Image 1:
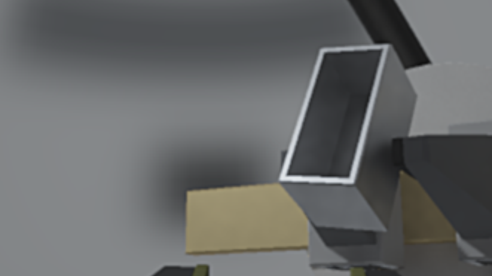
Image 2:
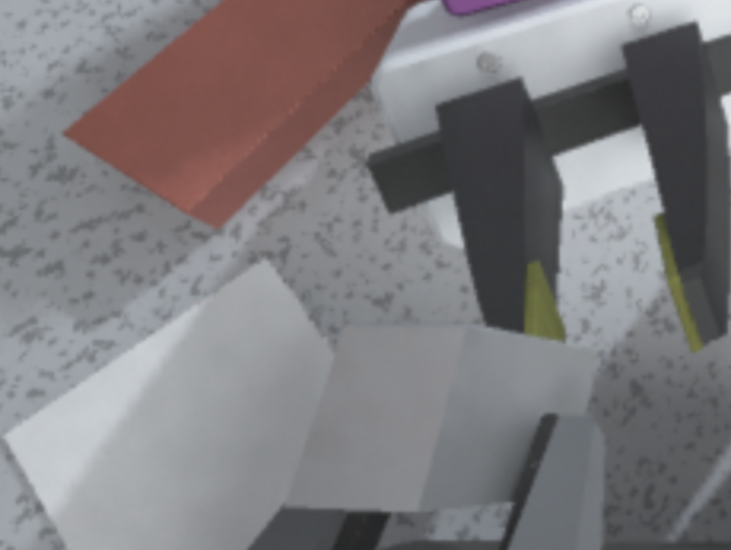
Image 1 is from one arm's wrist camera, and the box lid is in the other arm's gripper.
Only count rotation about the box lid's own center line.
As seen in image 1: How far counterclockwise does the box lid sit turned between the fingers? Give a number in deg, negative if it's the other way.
-8.9
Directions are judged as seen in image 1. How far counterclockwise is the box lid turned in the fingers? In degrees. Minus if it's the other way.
-8.9
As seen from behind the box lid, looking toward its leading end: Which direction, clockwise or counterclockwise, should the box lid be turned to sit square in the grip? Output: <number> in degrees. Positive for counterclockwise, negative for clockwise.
-8.9
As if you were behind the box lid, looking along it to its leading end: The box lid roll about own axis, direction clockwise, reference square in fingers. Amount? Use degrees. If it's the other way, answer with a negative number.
-8.9
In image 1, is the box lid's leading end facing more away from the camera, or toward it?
Toward
